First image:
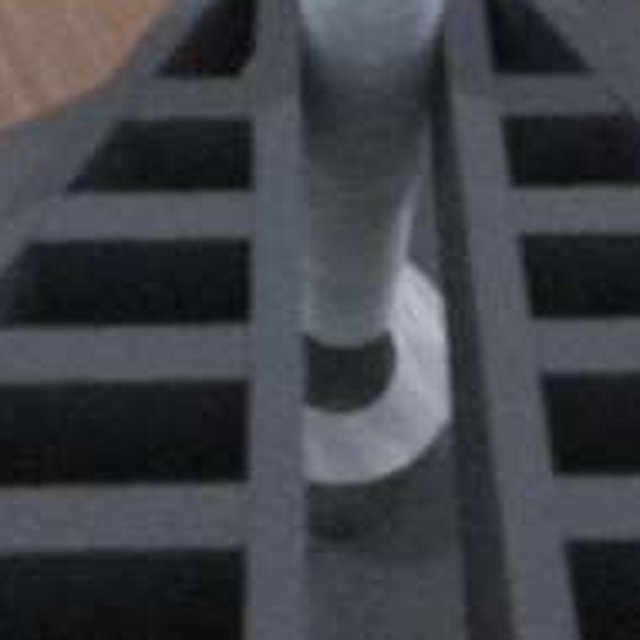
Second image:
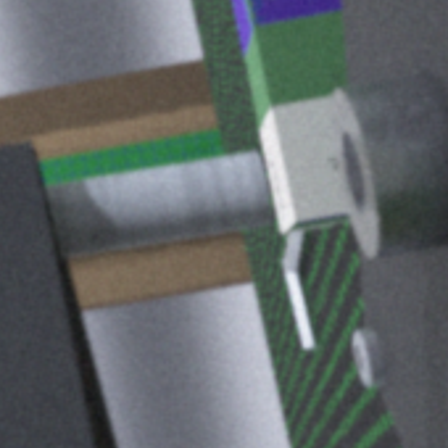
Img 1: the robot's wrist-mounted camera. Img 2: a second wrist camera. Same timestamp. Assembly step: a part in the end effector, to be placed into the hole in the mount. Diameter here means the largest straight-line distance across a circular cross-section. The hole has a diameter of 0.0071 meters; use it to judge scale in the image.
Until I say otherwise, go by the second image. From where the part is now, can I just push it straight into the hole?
Yes. It's lined up and straight, so slide it straight in.
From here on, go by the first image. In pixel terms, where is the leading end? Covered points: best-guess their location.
[343, 291]
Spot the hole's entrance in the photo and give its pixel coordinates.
[338, 354]
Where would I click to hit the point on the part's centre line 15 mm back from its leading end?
[357, 142]
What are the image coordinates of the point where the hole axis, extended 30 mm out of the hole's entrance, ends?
[353, 57]
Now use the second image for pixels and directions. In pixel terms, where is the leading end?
[262, 188]
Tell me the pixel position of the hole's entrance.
[353, 172]
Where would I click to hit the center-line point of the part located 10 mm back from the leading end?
[145, 206]
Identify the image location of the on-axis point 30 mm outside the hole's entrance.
[5, 234]
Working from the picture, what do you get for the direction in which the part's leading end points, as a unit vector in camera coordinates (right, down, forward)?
[0.98, -0.17, -0.07]
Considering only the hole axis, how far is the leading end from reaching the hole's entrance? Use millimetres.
8 mm
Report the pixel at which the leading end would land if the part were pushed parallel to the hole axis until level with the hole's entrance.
[353, 172]
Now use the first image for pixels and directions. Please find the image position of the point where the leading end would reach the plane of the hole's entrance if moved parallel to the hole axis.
[340, 354]
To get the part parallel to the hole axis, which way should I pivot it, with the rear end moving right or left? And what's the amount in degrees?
Left, 1 degree
